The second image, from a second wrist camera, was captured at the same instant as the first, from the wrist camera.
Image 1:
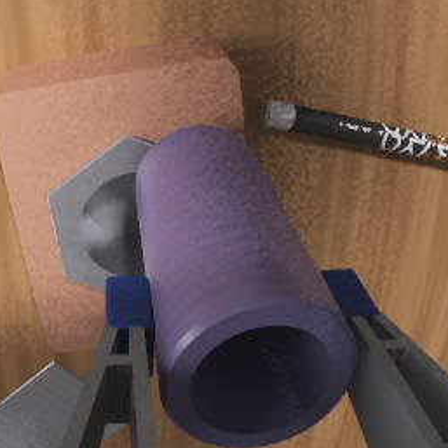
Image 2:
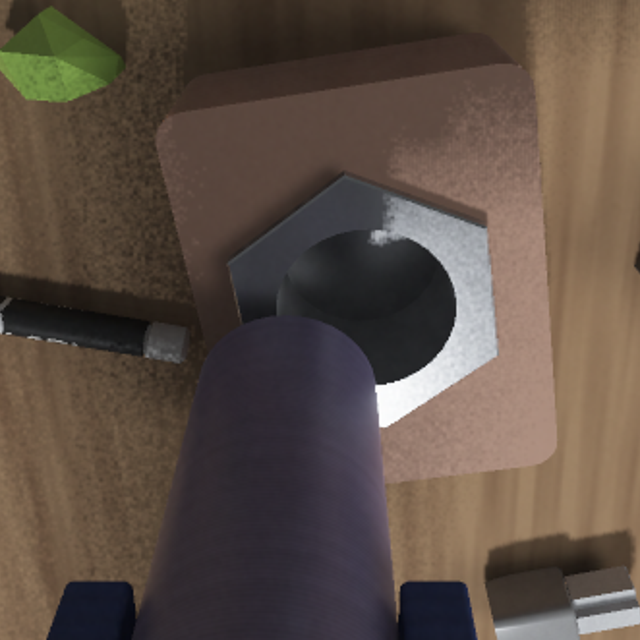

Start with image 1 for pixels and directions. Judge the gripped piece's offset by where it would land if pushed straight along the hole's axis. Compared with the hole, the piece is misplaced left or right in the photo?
Right

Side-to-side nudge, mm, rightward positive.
-16 mm

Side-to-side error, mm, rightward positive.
16 mm

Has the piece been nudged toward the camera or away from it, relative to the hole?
Toward it
